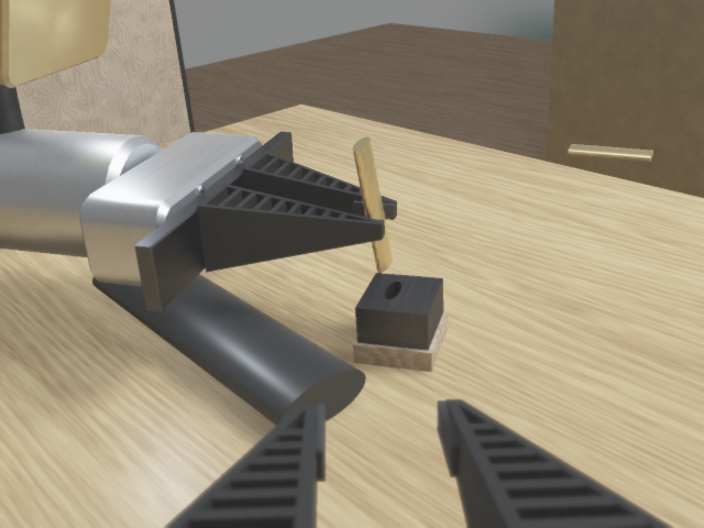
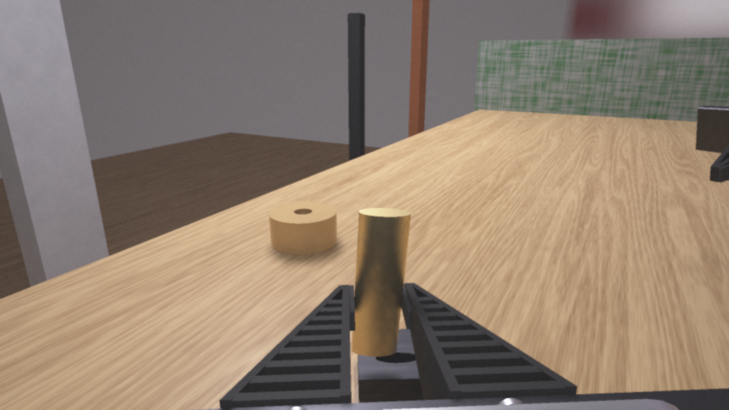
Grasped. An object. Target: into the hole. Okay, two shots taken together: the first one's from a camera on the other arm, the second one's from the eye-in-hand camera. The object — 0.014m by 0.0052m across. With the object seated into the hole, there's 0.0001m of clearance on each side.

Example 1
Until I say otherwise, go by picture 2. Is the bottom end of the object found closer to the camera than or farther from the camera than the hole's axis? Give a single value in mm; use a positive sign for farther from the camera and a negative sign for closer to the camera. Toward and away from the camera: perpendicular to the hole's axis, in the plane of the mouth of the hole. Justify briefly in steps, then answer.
Picture 2: leading end at (374, 350), hole at (397, 357)
Picture 1: leading end at (384, 263), hole at (393, 290)
Let g be the gap along the axis, d the offset away from picture 2's camera, and s the offset to the right in picture 2
s ≈ -7.3 mm
In picture 2 it looks 1.8 mm out along the axis: 0.8 g + 0.6 d + 0.02 s = 1.8
In picture 1 it looks -2.7 mm across the axis (right is positive): 0.94 d - 0.35 s = -2.7
Solving: g = 6.6 mm, d = -5.6 mm
Answer: -5.6

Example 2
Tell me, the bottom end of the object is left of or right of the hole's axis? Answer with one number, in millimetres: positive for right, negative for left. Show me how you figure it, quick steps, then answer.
Leading end at (374, 350), hole at (397, 357)
Gap along the axis ≈ 6.6 mm
Pushed straight in, it lands at (374, 368)
Its miss has a component of 23.0 px left
Scale that way ≈ 3.14 px/mm
Offset = 23.0 / 3.14 = 7.3 mm
Answer: -7.3

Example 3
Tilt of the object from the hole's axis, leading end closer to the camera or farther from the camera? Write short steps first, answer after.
Leading end at (374, 350)
30 mm back along its center line: (380, 268)
If it were straight, that would be at (374, 262)
The difference has a component of 5.1 px closer to the camera
At about 1.55 px/mm, that's 5.1 / 1.55 = 3.3 mm
Its top leans asin(3.3 / 30) = 6° that way, so its leading end points farther from the camera
Answer: Farther

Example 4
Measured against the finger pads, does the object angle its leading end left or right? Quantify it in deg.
Left, 3°

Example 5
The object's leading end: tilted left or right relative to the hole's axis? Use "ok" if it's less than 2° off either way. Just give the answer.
Left

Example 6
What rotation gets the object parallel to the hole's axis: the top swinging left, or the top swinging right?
Left
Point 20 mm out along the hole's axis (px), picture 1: (390, 240)
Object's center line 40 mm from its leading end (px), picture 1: (365, 164)
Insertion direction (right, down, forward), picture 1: [0.06, 0.89, 0.45]
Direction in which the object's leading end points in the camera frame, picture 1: [0.18, 0.87, 0.45]
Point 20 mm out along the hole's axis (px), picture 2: (398, 303)
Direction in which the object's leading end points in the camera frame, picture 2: [-0.05, 0.91, 0.42]
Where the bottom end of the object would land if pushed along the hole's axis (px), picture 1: (385, 279)
